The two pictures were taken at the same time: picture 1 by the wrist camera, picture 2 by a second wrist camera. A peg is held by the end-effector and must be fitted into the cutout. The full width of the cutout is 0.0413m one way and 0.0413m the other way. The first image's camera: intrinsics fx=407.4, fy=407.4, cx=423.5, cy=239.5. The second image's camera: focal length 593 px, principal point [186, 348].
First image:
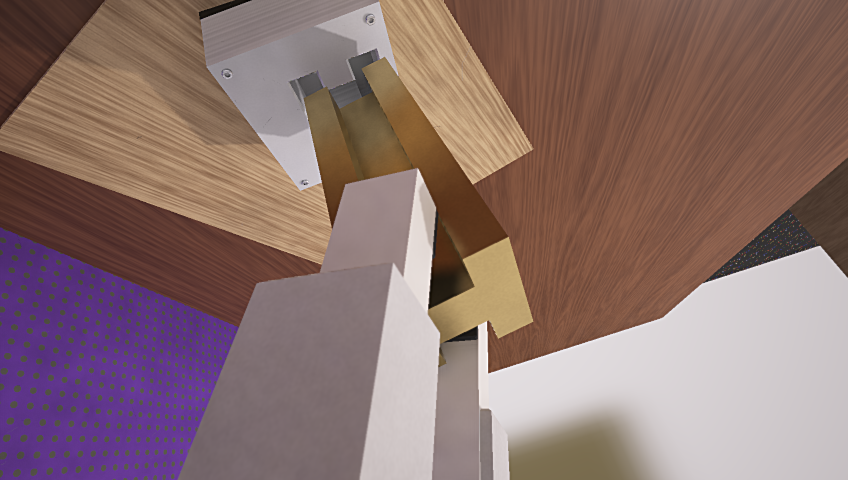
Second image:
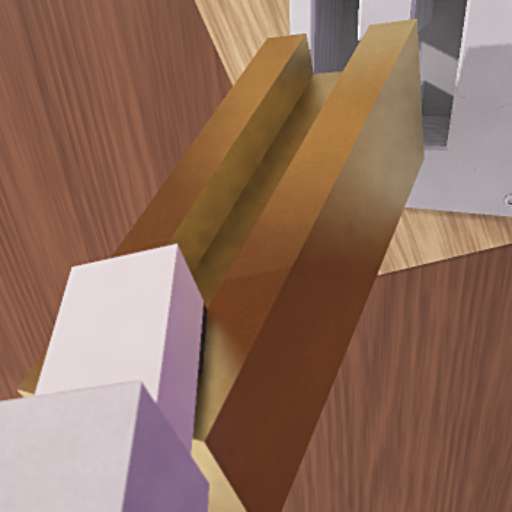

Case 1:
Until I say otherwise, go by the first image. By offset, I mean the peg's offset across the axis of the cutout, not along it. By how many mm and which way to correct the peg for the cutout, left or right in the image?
5.1 mm left
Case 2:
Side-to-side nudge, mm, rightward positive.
-5.1 mm
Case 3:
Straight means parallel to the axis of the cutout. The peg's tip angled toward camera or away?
away
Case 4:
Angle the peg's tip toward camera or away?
toward
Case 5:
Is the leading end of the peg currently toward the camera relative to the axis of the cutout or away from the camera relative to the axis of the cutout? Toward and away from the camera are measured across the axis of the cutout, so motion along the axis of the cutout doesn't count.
toward
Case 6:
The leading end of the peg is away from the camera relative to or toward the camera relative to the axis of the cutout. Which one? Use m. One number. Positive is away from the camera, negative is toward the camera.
-0.0026
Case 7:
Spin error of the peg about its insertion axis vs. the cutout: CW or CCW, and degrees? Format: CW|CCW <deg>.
CCW 5.4
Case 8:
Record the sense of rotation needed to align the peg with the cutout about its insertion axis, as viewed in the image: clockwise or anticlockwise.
clockwise
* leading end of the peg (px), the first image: [364, 115]
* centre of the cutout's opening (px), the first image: [347, 101]
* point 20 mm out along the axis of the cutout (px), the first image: [357, 129]
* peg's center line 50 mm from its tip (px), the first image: [389, 172]
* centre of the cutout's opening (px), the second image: [381, 74]
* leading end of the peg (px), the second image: [347, 99]
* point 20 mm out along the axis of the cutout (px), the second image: [362, 94]
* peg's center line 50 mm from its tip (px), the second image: [283, 216]
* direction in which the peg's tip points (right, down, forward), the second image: [0.44, -0.77, 0.47]
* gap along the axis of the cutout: 0.0161 m
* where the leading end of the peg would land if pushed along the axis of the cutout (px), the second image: [363, 83]
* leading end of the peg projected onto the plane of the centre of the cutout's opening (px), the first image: [355, 93]
